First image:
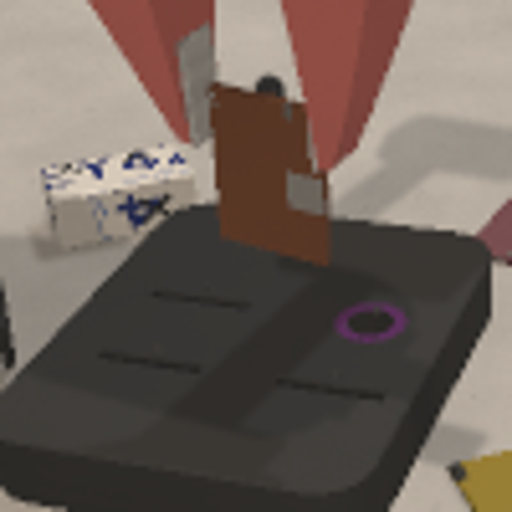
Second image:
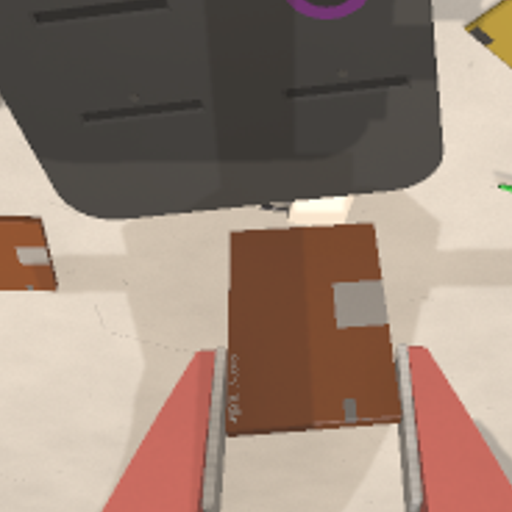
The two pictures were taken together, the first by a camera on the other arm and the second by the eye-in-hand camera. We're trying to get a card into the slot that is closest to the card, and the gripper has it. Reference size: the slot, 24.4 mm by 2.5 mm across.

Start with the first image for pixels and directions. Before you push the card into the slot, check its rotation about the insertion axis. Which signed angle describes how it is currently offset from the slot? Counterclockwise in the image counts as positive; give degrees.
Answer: -9°
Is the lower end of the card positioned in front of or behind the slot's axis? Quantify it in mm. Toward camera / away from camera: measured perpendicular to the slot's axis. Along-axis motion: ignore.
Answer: 3.2 mm behind
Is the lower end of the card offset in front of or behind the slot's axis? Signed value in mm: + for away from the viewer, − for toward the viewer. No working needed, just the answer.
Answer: +3.2
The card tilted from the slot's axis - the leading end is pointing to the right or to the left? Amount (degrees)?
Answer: 3° left
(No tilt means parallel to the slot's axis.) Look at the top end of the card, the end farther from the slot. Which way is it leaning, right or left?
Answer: Right
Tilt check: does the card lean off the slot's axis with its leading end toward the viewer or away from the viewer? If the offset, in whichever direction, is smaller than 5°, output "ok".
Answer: ok
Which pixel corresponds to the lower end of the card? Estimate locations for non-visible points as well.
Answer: [275, 249]
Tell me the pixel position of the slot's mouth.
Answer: [328, 388]
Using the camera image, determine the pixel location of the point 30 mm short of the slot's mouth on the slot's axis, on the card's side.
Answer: [316, 261]
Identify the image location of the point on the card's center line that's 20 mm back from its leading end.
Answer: [269, 156]
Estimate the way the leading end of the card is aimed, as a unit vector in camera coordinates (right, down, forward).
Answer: [-0.02, 0.76, 0.65]
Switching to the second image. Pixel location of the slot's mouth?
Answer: [346, 89]
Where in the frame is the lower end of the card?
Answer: [302, 229]
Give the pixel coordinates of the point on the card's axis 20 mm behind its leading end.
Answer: [309, 343]
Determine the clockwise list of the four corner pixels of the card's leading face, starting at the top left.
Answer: [230, 230], [373, 221], [373, 229], [231, 238]
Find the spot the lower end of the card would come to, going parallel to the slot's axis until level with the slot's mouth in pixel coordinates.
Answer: [303, 95]
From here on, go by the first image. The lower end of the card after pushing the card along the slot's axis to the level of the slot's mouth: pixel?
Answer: [290, 383]
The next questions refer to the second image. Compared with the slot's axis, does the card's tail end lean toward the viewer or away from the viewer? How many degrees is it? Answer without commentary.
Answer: 0°
